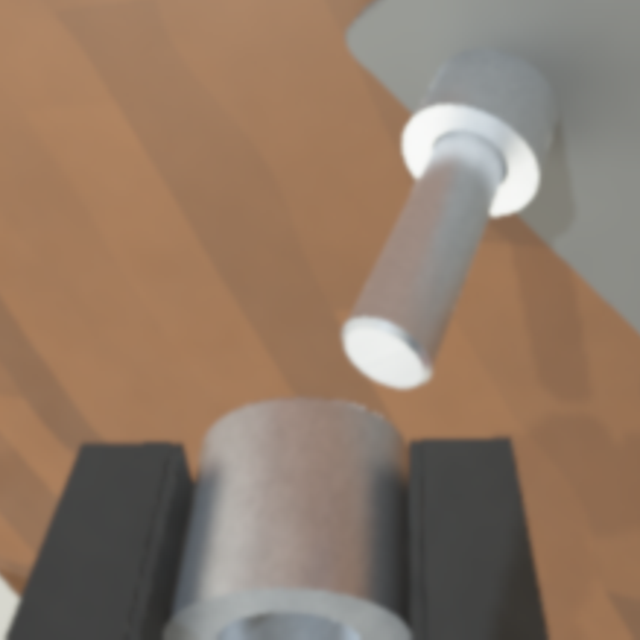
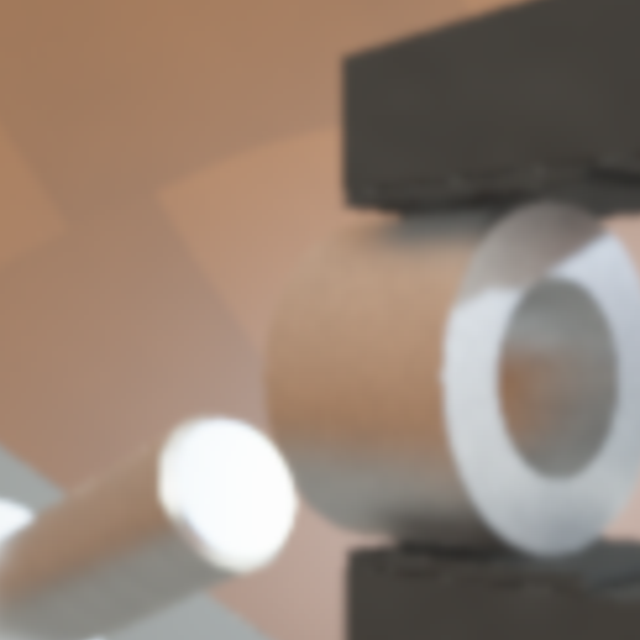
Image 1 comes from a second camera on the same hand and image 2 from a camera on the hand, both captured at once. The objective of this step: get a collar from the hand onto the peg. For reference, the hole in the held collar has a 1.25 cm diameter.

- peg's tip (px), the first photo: [383, 358]
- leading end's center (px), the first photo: [306, 454]
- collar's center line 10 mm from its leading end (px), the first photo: [295, 570]
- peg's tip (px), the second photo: [236, 487]
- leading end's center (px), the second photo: [381, 378]
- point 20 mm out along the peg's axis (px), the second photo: [430, 383]
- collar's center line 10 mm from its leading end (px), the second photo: [494, 378]
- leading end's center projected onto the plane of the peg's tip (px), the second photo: [253, 450]
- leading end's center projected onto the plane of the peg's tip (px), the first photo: [361, 336]
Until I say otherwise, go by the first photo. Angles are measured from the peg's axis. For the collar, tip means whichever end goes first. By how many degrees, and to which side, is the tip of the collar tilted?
21° to the left
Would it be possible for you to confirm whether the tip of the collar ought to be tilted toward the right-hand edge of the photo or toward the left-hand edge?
It ought to be tilted toward the right-hand edge.
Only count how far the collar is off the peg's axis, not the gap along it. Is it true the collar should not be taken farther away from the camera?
No
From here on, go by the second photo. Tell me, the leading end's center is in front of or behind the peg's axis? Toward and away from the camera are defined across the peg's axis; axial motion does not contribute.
behind
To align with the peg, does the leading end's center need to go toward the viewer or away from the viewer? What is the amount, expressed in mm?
3.3 mm toward
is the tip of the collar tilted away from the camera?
yes
